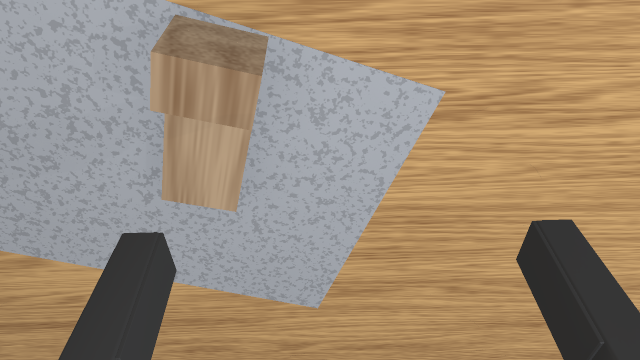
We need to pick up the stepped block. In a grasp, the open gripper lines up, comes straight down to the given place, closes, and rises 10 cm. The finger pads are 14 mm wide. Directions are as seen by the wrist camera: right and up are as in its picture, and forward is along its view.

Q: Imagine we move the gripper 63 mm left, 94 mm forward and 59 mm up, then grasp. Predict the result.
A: It's held firmly, and lifts cleanly.

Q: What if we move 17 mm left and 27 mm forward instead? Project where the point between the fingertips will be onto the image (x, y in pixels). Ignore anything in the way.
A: [286, 232]

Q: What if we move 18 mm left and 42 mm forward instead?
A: [289, 227]
